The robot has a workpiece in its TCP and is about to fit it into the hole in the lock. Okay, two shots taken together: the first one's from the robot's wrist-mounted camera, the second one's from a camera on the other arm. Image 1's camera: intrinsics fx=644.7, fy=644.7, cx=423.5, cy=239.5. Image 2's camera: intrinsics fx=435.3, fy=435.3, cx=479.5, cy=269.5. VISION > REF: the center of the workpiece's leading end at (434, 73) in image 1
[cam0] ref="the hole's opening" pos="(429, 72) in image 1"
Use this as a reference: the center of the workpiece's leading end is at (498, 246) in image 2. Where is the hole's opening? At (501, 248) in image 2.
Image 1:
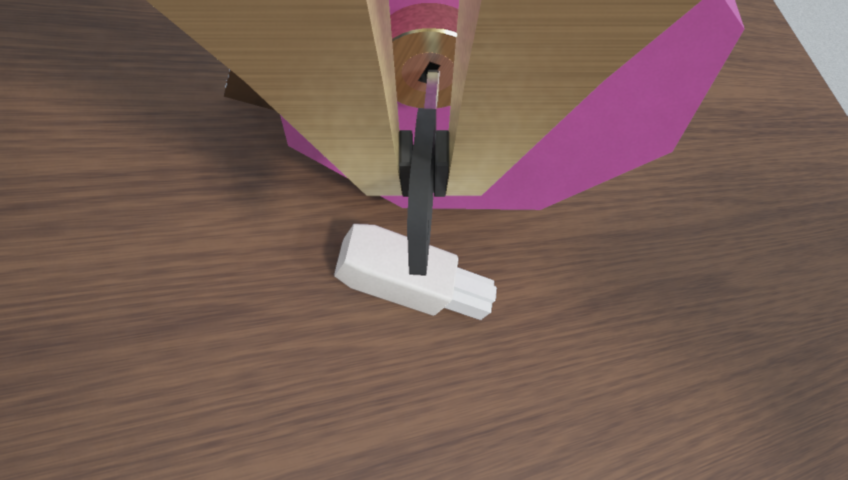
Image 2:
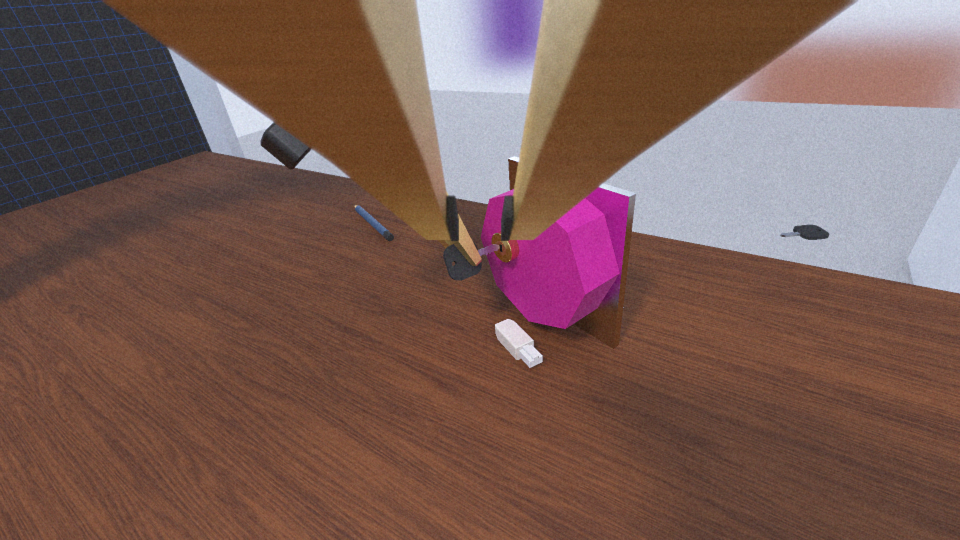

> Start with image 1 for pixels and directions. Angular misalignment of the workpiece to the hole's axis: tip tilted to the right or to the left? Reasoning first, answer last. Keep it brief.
Tip at (434, 73)
30 mm back along its center line: (423, 185)
If it were straight, that would be at (434, 190)
The difference has a component of 11.3 px to the left
At about 5.26 px/mm, that's 11.3 / 5.26 = 2.1 mm
Its rear end leans asin(2.1 / 30) = 4° that way, so its tip points to the right
Final answer: Right
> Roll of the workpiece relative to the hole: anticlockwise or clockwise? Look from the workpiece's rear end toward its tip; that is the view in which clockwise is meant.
Anticlockwise
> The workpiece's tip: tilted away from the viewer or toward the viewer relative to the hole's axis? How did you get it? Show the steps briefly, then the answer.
If it were straight, the workpiece would be seen about 46° from end-on
It's seen about 43° from end-on
Its rear end leans 46 - 43 = 3° toward the viewer, so its tip points away from the viewer
Final answer: Away
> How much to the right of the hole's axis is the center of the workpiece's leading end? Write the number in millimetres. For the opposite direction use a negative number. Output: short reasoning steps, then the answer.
Tip at (434, 73), hole at (429, 72)
Gap along the axis ≈ 2.2 mm
Pushed straight in, it lands at (434, 65)
Its miss has a component of 5.0 px to the right
Scale that way ≈ 4.61 px/mm
Offset = 5.0 / 4.61 = 1.1 mm
Final answer: 1.1
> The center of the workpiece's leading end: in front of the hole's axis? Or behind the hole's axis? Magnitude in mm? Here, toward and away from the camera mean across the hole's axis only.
In front, 2.2 mm
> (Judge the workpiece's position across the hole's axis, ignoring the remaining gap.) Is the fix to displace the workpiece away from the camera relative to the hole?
Yes
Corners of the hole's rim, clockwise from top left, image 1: (429, 61), (441, 64), (428, 84), (417, 80)
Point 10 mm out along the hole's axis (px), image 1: (429, 108)
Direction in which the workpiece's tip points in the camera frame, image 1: [0.08, -0.84, 0.53]
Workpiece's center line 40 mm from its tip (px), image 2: (453, 263)
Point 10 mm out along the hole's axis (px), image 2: (490, 252)
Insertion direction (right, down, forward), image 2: [0.79, -0.39, 0.48]
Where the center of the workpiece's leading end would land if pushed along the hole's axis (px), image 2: (500, 245)
